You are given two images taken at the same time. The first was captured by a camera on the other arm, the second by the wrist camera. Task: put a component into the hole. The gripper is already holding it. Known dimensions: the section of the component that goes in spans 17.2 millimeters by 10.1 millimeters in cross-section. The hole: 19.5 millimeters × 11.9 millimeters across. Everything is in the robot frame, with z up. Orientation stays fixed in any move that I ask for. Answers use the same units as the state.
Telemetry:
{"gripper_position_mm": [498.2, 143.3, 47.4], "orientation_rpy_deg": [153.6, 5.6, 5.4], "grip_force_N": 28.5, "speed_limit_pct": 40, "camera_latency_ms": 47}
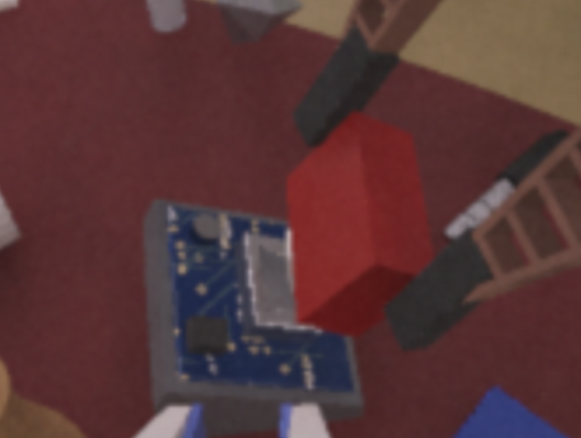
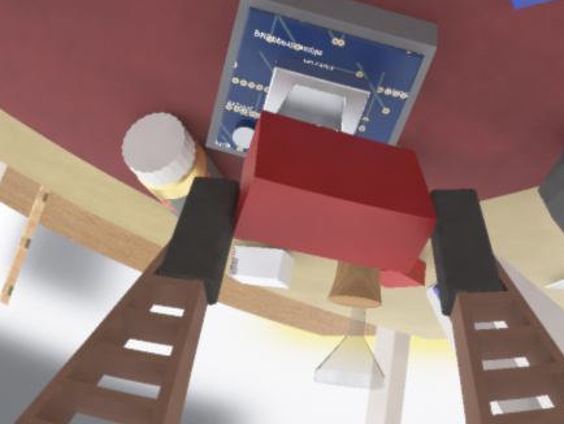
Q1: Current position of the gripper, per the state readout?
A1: [498.2, 143.3, 47.4]

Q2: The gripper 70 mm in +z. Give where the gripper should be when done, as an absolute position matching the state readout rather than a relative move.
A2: [498.2, 143.3, 117.4]
